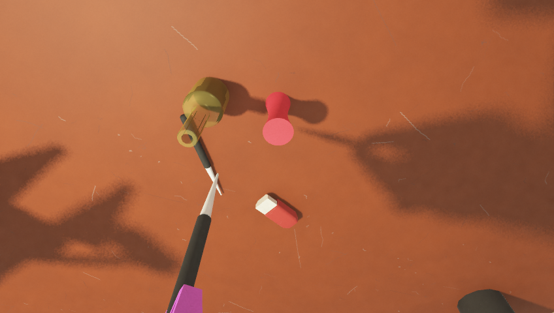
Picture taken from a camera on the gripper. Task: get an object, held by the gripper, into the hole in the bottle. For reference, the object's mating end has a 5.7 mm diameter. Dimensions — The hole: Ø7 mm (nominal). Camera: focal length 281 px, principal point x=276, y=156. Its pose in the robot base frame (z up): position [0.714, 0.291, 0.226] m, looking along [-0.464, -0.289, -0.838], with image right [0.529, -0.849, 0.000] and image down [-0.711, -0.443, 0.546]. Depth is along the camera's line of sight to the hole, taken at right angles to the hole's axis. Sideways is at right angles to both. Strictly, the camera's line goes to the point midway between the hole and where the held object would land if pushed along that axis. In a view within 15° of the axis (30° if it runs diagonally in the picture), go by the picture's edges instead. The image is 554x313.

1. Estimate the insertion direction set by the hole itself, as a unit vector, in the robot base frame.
[0.00, 0.00, -1.00]
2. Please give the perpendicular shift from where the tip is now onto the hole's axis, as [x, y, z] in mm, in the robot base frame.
[4.3, 25.2, 0.0]
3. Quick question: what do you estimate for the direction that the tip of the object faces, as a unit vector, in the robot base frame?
[0.00, 0.00, -1.00]
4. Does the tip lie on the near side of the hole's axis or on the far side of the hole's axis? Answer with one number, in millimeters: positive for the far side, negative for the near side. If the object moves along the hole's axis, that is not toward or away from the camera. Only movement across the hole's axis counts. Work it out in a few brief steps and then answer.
Tip at x=217, y=174, hole at x=187, y=138
Gap along the axis ≈ 13.2 mm
Pushed straight in, it lands at x=221, y=161
Its miss has a component of 9.0 px to the far side
Scale that way ≈ 1.31 px/mm
Offset = 9.0 / 1.31 = 6.9 mm
Answer: 6.9
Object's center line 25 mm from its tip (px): x=209, y=202
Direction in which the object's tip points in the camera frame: [0.00, -0.55, 0.84]
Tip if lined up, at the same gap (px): x=181, y=150
